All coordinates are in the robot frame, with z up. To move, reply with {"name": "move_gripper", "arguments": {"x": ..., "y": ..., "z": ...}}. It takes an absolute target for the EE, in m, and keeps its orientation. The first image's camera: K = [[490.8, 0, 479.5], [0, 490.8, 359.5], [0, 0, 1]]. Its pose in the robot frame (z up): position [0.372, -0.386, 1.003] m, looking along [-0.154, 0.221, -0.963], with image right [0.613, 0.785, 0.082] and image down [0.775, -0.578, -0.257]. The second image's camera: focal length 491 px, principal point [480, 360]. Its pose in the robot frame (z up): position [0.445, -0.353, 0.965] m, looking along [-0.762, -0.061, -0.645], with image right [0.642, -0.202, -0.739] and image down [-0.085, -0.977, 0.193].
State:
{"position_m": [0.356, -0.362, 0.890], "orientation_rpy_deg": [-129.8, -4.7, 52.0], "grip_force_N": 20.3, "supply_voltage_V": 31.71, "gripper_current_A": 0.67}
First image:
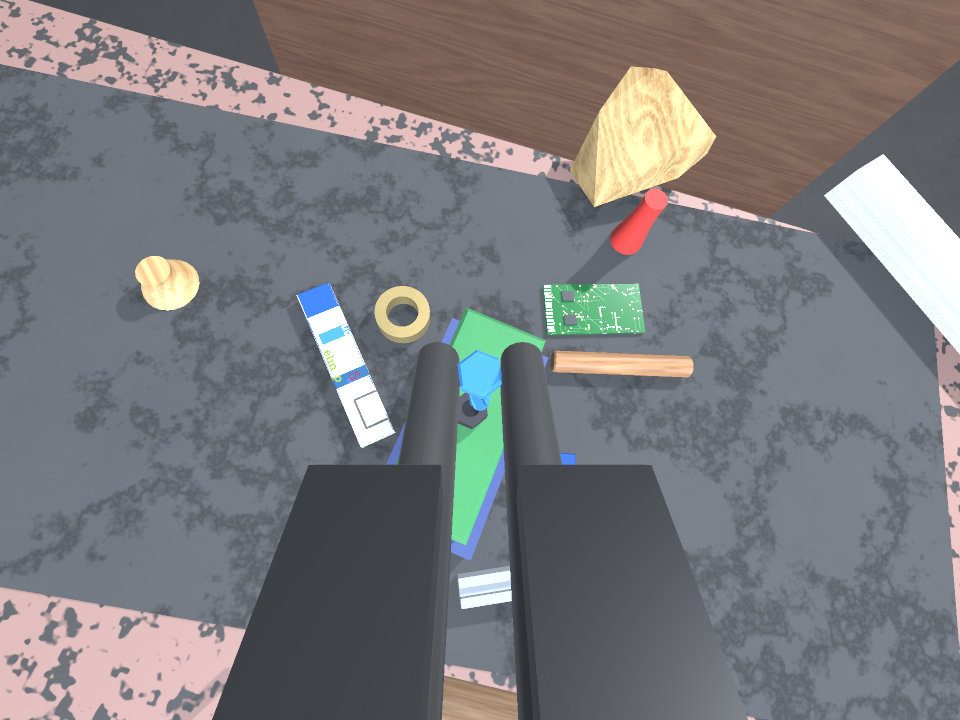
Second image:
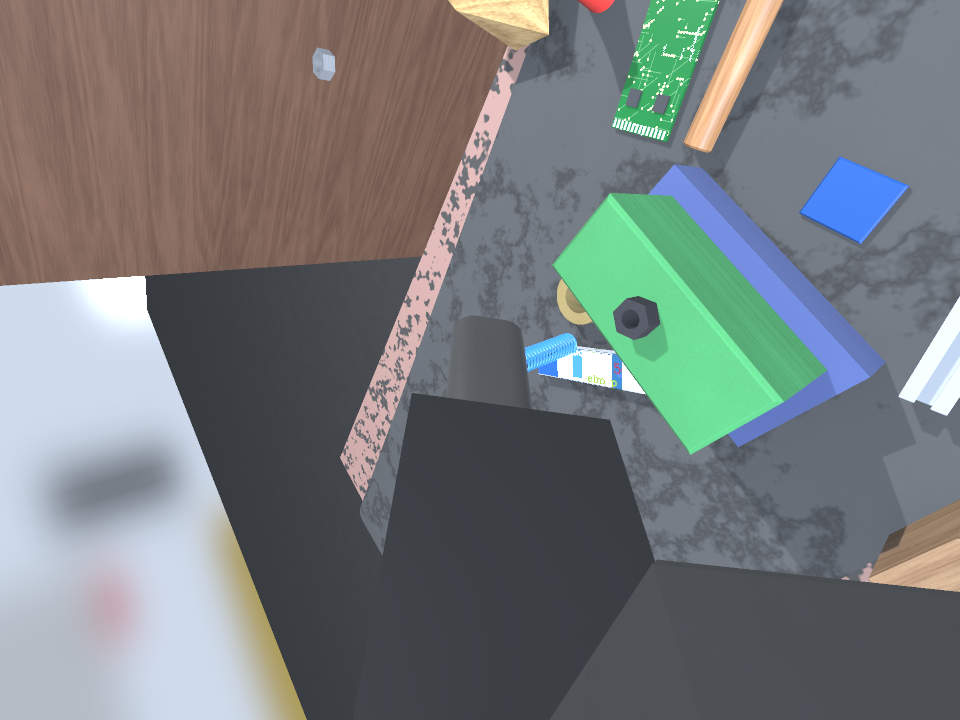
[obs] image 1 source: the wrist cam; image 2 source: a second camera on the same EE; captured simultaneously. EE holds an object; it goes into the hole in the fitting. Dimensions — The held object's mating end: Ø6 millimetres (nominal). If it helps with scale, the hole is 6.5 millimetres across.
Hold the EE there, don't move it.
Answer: {"name": "move_gripper", "arguments": {"x": 0.356, "y": -0.362, "z": 0.890}}

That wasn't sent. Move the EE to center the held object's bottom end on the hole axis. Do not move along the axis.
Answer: {"name": "move_gripper", "arguments": {"x": 0.353, "y": -0.360, "z": 0.890}}
